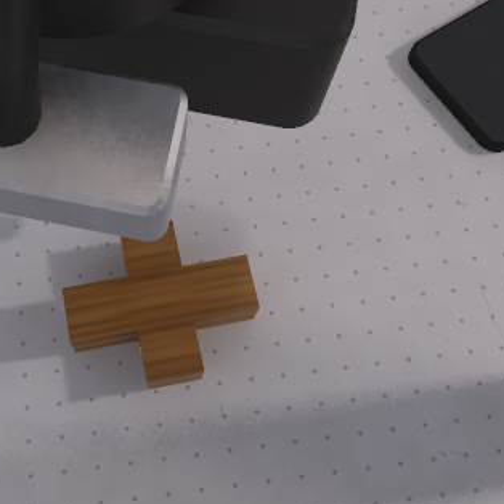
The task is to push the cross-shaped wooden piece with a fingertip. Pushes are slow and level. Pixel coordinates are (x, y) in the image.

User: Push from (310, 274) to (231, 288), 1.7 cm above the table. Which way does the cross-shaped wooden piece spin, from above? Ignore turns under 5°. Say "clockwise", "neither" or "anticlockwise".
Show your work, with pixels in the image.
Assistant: In the image, it goes mostly left.
The center of mass is at (160, 304).
The push's line passes through the center of mass.
Pushing left, through the center of mass, slides it with almost no turn.
Answer: neither
